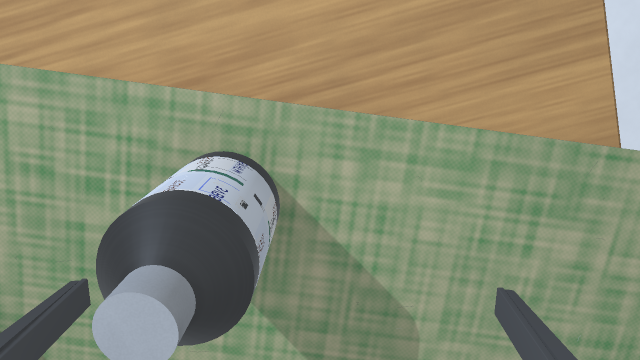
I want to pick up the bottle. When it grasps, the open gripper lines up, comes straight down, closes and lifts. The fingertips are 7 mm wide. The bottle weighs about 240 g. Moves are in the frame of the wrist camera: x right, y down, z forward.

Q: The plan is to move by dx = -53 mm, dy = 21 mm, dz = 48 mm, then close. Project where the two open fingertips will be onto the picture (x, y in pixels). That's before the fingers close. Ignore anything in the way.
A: (5, 320) and (293, 327)

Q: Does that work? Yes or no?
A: Yes

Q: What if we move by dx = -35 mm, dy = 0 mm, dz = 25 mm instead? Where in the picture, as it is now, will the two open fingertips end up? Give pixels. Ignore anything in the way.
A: (15, 272) and (349, 279)

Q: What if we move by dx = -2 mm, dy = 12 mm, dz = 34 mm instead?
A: (135, 303) and (451, 310)

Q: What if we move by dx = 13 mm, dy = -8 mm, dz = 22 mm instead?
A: (168, 249) and (511, 255)

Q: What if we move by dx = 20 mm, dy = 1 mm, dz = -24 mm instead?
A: (130, 323) and (636, 335)

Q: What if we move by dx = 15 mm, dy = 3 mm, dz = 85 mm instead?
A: (219, 252) and (458, 257)
